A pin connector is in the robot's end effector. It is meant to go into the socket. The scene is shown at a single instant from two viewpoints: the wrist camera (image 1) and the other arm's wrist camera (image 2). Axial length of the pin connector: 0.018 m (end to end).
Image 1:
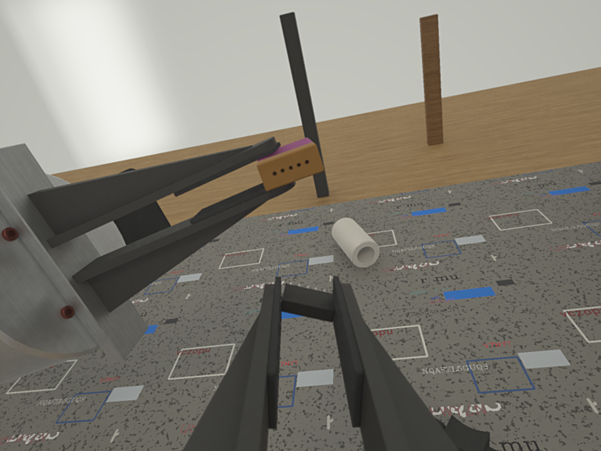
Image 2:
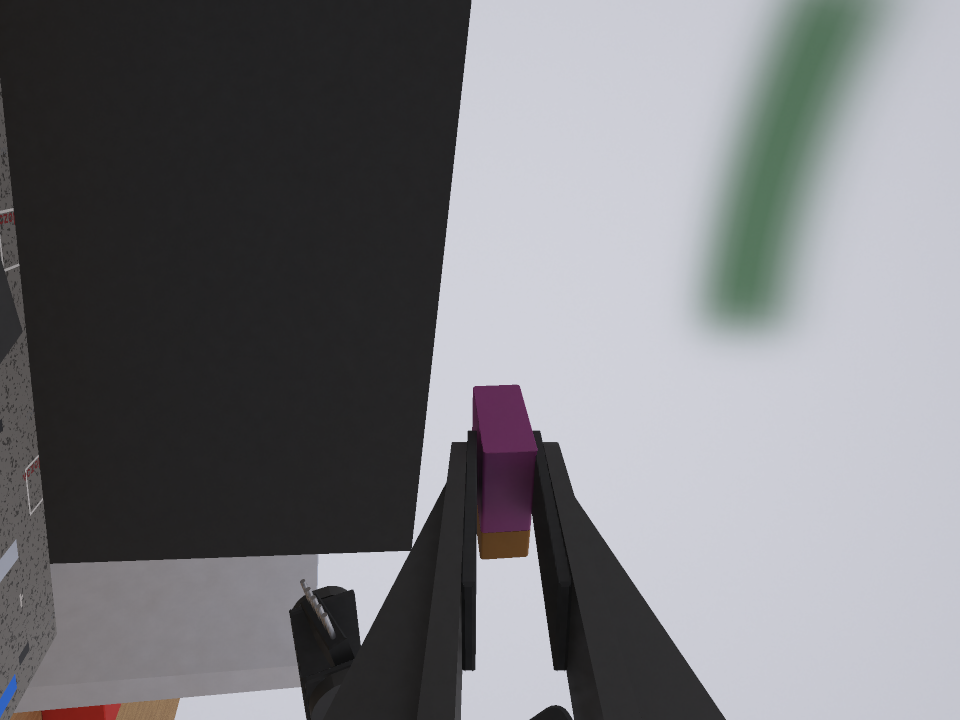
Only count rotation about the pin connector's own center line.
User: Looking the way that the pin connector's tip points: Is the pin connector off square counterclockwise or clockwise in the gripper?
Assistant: Clockwise

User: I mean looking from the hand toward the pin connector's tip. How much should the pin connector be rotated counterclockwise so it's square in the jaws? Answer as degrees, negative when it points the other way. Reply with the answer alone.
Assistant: +12

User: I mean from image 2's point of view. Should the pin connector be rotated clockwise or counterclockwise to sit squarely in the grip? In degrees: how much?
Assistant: 12° clockwise

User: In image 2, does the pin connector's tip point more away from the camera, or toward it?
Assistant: Toward
